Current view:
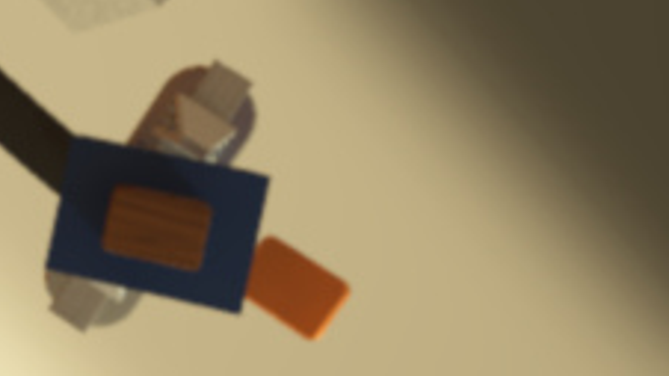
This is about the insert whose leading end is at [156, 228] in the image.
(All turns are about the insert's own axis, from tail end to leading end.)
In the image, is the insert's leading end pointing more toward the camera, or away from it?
Toward

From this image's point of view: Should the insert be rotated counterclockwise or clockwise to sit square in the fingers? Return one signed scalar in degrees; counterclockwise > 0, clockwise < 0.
-21

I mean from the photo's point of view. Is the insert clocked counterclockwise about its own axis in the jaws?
Yes

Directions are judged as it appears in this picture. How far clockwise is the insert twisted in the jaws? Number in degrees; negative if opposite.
-21

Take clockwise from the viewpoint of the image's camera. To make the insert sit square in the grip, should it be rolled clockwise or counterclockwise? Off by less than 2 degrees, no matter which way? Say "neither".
Clockwise
